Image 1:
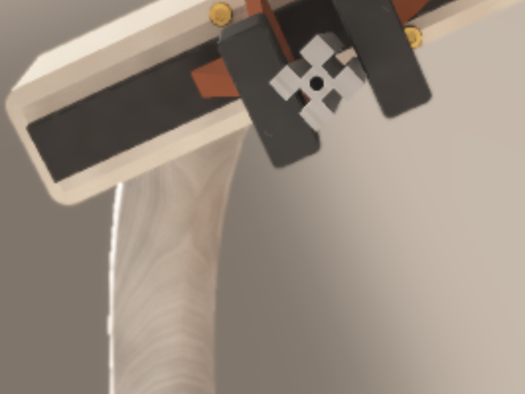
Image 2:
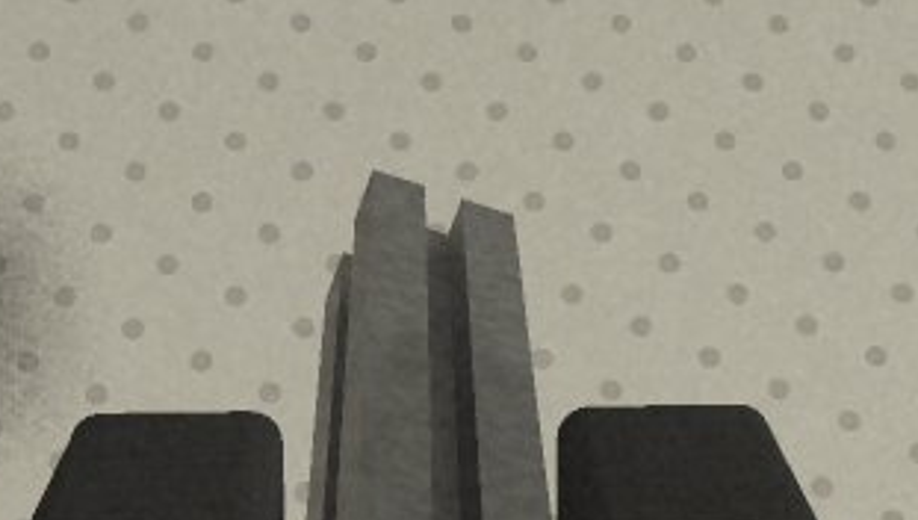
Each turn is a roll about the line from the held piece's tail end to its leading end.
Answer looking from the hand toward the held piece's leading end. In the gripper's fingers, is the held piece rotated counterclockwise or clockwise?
clockwise
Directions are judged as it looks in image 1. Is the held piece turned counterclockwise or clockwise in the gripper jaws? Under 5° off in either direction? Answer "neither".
counterclockwise
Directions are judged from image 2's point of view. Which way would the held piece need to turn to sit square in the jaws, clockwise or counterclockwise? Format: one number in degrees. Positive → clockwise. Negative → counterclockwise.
-20
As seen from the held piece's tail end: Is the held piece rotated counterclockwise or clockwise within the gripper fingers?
clockwise
